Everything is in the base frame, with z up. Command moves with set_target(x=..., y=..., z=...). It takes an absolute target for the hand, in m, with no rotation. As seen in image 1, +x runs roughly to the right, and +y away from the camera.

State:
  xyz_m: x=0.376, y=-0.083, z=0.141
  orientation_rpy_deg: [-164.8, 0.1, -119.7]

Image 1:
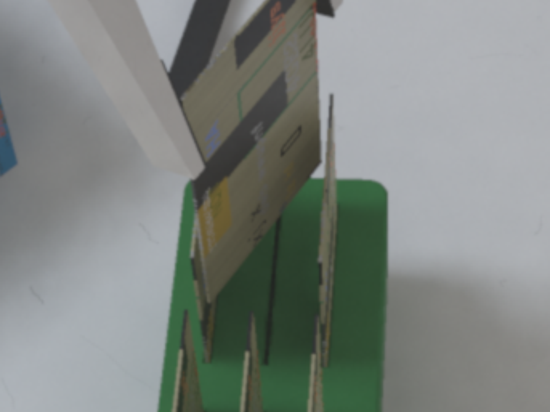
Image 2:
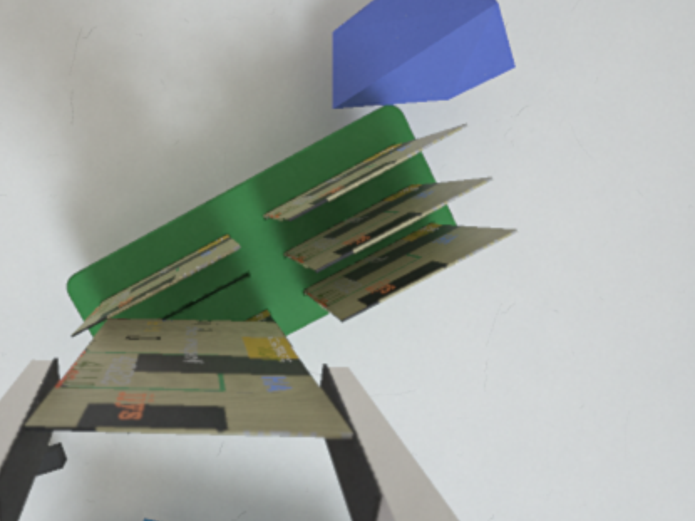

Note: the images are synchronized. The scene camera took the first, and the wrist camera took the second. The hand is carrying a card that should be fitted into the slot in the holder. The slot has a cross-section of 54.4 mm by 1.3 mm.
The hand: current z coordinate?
0.141
